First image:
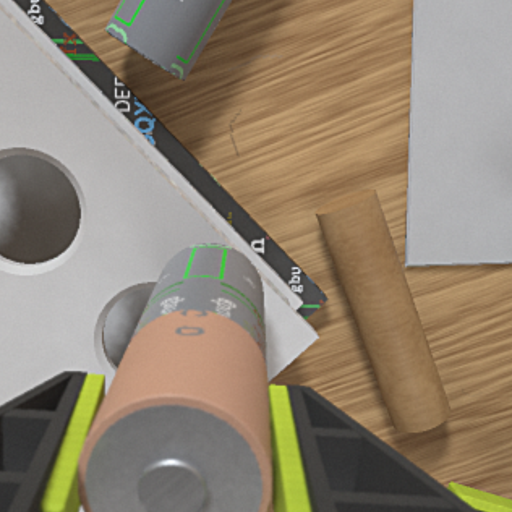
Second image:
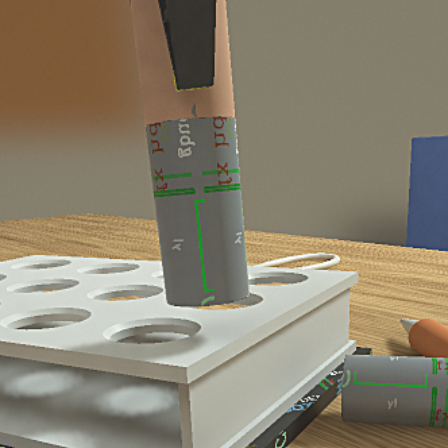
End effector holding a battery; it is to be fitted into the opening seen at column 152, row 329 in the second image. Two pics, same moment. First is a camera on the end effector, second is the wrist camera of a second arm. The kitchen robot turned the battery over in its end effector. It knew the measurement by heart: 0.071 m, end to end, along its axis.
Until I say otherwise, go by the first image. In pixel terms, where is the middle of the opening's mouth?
[155, 341]

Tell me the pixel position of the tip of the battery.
[210, 294]

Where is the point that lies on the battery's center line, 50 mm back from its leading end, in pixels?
[189, 404]

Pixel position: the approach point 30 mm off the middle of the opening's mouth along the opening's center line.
[143, 396]

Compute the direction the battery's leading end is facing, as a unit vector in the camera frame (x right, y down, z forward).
[0.04, -0.27, 0.96]

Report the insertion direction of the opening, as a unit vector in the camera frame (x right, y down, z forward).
[-0.01, -0.24, 0.97]

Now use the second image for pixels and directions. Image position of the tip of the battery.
[208, 299]

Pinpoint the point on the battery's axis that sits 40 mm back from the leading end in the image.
[191, 130]

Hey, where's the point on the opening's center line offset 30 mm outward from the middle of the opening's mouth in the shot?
[142, 214]

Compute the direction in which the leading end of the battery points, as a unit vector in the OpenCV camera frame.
[0.09, 0.95, 0.29]

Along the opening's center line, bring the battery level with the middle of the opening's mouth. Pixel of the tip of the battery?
[210, 334]

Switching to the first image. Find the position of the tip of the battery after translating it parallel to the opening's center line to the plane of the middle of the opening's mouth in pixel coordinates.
[210, 283]

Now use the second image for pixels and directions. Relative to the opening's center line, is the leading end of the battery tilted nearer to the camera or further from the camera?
nearer

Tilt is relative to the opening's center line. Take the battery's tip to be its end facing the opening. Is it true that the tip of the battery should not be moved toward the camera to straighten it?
Yes

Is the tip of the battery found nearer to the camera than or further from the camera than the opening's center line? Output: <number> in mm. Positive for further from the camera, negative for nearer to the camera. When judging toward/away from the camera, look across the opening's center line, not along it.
-9

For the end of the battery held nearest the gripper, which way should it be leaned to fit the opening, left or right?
right

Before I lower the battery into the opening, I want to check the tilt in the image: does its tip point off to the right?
Yes

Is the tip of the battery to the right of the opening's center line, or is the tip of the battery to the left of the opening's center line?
right

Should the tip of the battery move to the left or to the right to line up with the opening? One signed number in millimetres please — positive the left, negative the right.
15

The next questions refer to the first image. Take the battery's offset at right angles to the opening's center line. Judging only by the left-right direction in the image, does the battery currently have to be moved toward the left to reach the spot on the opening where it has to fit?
Yes

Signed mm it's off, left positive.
-10 mm
